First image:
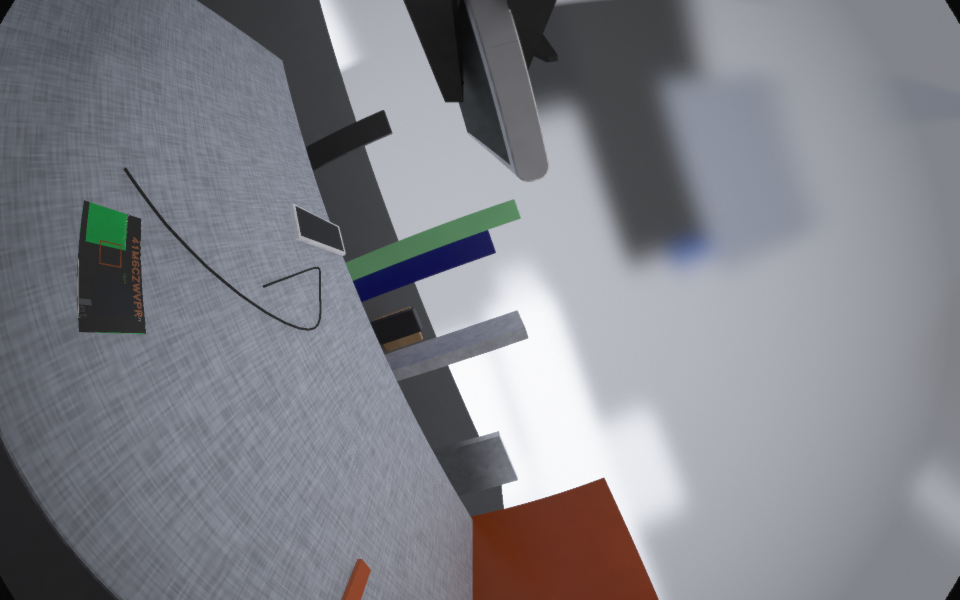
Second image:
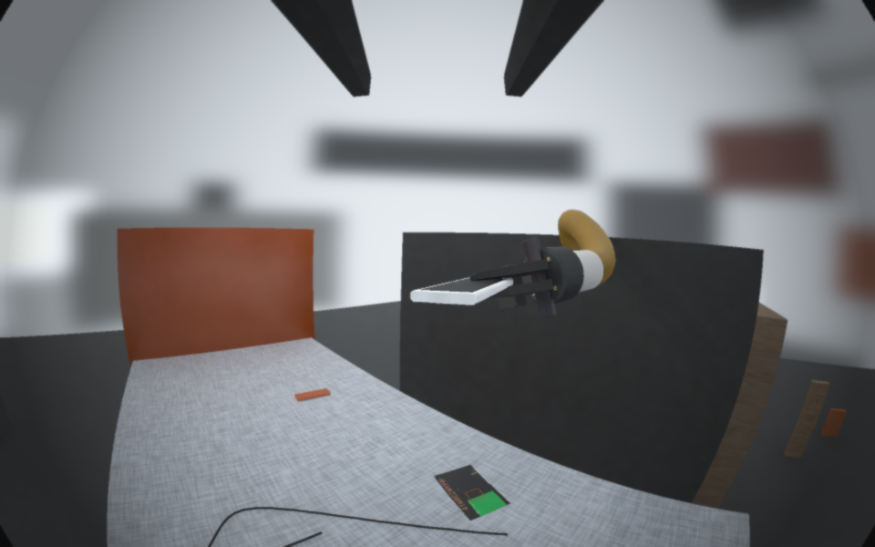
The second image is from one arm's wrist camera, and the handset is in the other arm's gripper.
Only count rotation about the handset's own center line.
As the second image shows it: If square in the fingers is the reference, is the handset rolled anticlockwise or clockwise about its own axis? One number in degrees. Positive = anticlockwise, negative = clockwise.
-15.0
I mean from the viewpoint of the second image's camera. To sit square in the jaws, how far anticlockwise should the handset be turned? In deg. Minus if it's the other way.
+15.0
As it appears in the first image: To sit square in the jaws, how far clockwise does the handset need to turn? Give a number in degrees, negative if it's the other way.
+15.0
